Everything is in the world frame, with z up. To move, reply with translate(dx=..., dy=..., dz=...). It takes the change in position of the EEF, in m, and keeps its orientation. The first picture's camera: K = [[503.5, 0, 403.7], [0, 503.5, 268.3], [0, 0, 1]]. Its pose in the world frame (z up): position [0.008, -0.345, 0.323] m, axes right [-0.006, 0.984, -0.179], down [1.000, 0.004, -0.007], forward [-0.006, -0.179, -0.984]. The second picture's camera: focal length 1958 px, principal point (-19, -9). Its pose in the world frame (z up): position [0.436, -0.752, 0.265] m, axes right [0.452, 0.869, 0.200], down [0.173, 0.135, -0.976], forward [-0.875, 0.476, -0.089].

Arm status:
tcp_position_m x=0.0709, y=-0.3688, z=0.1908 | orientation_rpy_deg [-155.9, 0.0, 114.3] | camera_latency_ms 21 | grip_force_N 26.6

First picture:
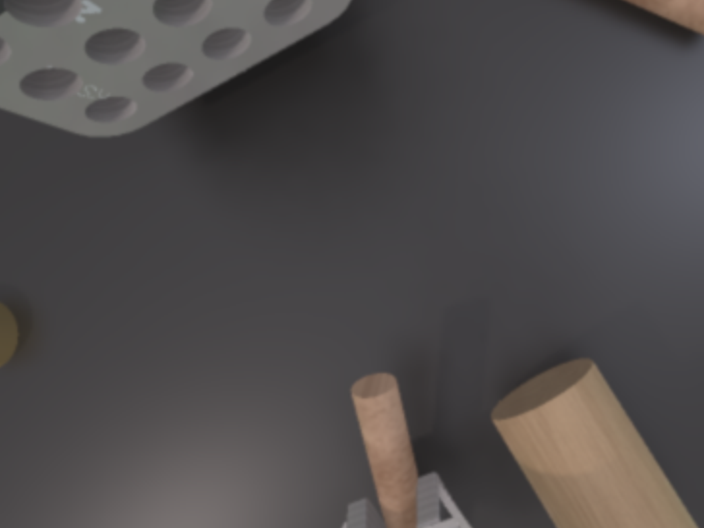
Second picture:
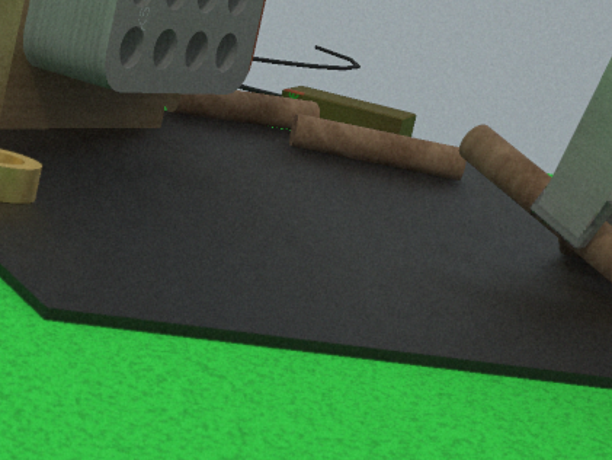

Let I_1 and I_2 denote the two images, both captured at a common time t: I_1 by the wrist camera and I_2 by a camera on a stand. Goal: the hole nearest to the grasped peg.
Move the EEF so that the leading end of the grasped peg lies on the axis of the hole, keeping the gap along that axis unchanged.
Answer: translate(dx=-0.0002, dy=0.0005, dz=0.0035)
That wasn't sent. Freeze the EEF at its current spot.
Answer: translate(dx=0.0000, dy=0.0000, dz=0.0000)
